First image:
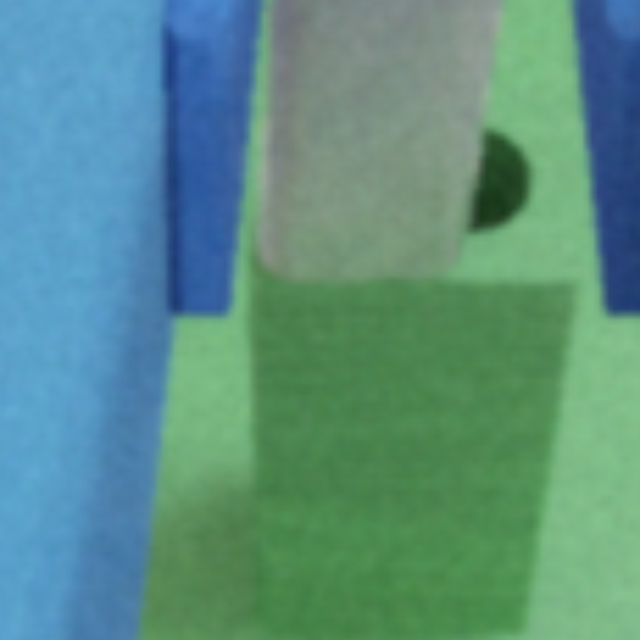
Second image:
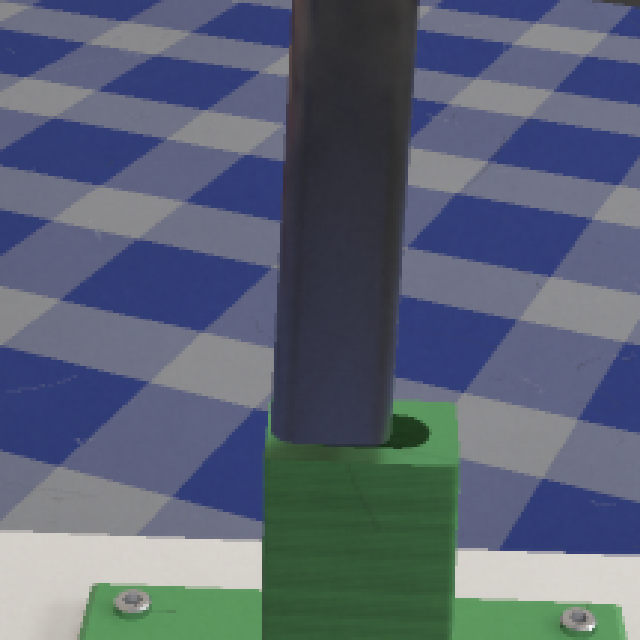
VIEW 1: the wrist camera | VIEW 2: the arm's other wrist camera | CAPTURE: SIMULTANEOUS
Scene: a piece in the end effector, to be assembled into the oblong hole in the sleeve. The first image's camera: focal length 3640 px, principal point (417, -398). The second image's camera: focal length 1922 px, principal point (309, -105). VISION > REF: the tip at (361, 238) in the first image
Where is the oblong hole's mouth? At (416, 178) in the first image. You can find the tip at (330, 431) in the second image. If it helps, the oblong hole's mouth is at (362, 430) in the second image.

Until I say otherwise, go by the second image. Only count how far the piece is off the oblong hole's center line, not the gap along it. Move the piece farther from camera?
Yes
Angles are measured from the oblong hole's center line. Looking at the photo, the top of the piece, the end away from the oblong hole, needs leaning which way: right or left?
left
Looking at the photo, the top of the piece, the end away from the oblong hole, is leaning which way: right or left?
right
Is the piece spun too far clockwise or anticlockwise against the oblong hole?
anticlockwise
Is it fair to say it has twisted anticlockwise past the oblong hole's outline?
Yes
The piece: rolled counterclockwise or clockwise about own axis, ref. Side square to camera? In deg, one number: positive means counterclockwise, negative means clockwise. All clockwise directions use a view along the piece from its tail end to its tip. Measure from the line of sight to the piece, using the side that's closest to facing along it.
3
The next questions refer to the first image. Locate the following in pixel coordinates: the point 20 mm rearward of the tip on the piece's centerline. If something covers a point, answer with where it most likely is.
(383, 26)
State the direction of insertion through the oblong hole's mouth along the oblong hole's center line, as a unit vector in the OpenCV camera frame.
[-0.03, 0.56, 0.83]
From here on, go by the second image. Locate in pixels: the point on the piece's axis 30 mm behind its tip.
(351, 73)
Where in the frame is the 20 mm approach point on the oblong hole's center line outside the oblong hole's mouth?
(369, 204)
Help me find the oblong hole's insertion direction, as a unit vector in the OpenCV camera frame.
[-0.02, 0.97, 0.25]
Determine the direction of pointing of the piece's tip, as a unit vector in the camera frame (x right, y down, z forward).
[-0.05, 0.97, 0.22]
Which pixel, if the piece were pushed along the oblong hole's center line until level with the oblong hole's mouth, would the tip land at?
(330, 454)
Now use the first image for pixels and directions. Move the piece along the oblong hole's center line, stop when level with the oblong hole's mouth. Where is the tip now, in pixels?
(361, 257)
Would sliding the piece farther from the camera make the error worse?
No
